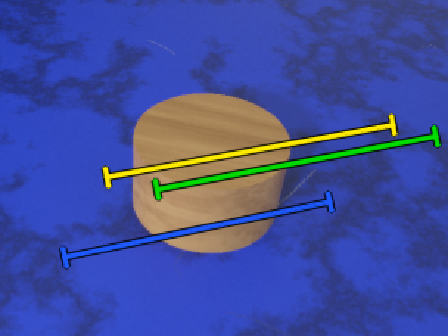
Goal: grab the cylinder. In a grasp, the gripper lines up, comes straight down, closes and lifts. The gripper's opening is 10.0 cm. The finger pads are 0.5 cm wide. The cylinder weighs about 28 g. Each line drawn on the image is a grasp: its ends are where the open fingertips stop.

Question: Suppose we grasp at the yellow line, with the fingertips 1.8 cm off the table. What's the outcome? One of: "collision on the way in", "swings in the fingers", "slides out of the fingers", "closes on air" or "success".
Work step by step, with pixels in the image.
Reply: Open fingertips: (106, 177) and (392, 125)
Way in: clear.
The fingers overlap it by 0.9 cm from their tips.
Width at the pads: 4.7 cm
Once gripped, the pads press on it head-on.
Weight: about 28 g
Center of mass: (207, 169), 0.1 cm horizontally from the middle of where it's gripped
The pads can hold that.
Answer: success
